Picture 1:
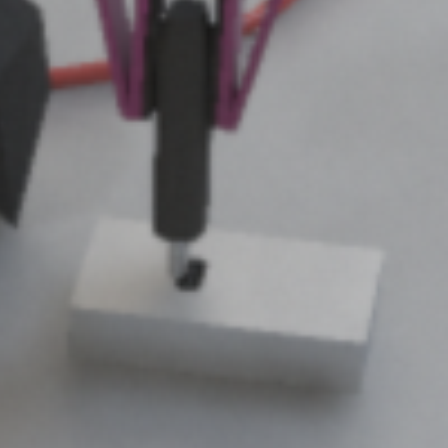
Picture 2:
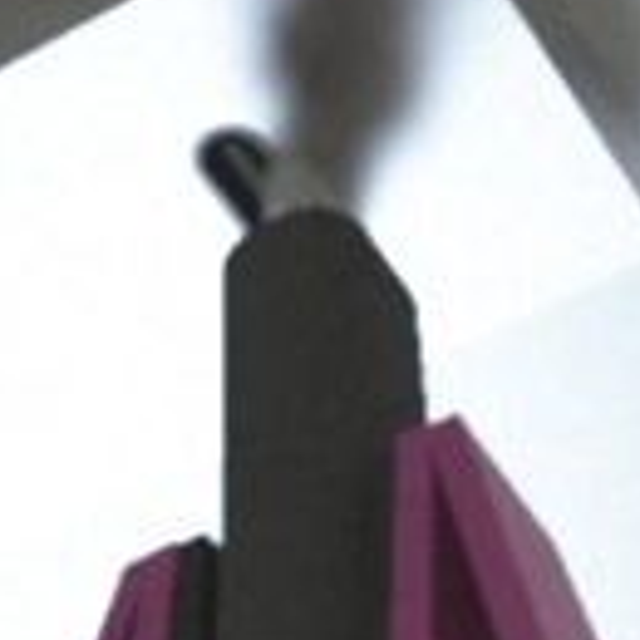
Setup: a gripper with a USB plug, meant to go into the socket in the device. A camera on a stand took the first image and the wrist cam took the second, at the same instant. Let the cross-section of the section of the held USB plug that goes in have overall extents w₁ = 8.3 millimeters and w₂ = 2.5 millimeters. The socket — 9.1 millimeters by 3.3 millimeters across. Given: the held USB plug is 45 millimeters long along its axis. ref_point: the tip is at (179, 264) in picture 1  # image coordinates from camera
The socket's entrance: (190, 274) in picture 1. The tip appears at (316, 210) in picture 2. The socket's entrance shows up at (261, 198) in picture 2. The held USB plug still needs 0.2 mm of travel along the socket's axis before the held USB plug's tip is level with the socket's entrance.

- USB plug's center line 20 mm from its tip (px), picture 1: (182, 152)
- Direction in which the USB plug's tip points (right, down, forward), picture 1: [0.05, 0.82, 0.56]
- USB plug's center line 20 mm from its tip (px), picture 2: (326, 453)
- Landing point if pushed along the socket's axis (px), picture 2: (317, 208)
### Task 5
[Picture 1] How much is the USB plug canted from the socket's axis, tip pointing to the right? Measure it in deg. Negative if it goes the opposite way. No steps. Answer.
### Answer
+2
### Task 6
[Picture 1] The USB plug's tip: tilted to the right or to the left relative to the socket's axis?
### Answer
Right
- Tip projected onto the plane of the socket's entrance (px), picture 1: (179, 265)
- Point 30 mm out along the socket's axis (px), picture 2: (248, 588)
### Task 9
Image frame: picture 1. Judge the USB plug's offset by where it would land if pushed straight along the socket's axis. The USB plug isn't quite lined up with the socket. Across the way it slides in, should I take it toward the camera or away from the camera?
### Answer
toward
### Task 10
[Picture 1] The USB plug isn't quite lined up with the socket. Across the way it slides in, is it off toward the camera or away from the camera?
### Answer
away
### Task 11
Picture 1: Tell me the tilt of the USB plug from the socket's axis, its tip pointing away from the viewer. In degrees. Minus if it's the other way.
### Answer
0
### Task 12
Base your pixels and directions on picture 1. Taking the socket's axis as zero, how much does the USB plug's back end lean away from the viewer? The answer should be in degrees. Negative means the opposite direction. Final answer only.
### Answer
0
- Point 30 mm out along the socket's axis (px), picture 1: (202, 104)
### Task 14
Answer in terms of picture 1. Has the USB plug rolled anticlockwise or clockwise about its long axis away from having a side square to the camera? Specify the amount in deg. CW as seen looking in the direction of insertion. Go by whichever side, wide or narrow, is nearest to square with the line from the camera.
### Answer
Can't tell exactly from this view: probably between 28 deg clockwise and 9 deg anticlockwise. A closer look or another angle would help.
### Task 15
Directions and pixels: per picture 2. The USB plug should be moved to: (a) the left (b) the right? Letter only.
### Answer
a
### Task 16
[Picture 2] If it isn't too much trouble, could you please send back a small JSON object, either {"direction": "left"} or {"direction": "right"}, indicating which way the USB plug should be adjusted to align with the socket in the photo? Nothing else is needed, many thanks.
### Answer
{"direction": "left"}
